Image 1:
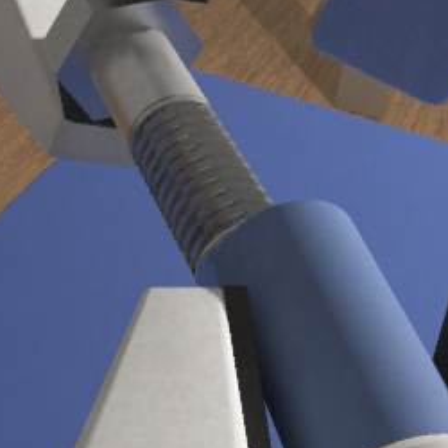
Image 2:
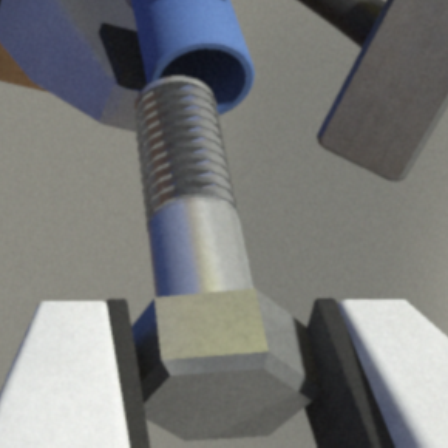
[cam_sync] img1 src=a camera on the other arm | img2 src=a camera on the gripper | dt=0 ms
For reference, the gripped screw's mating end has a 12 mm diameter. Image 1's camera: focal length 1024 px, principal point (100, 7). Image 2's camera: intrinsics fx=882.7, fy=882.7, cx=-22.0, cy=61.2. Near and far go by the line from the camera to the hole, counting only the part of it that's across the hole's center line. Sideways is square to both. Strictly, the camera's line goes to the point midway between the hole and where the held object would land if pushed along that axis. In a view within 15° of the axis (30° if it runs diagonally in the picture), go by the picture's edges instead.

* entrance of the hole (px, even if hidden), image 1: (283, 251)
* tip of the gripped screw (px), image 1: (246, 261)
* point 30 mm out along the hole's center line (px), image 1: (200, 78)
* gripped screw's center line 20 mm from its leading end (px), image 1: (177, 142)
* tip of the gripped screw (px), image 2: (173, 102)
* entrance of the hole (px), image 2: (201, 82)
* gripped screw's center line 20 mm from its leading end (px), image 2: (191, 214)
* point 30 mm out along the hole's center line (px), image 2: (244, 241)
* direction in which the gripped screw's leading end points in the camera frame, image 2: [0.04, -0.69, 0.72]
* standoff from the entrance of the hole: 2.3 mm
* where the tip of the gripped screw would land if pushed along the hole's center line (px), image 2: (171, 92)
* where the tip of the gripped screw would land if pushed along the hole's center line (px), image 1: (253, 278)
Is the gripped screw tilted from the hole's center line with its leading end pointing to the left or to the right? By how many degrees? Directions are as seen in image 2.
3° right
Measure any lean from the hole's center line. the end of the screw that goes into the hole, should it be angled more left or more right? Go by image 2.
left
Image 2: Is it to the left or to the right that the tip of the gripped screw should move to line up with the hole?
right
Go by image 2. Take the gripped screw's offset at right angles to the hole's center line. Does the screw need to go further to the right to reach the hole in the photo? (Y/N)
Y
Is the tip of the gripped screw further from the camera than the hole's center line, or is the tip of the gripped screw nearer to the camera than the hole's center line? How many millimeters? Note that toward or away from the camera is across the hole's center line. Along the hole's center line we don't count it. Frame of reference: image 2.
0.5 mm further
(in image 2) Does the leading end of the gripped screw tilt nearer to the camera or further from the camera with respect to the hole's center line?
nearer
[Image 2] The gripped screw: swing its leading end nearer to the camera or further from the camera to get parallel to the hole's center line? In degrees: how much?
5° further
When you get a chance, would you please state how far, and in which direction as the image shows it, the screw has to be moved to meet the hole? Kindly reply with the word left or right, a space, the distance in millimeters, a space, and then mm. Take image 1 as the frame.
right 4.1 mm
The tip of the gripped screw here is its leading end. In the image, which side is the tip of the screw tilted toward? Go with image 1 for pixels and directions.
Right
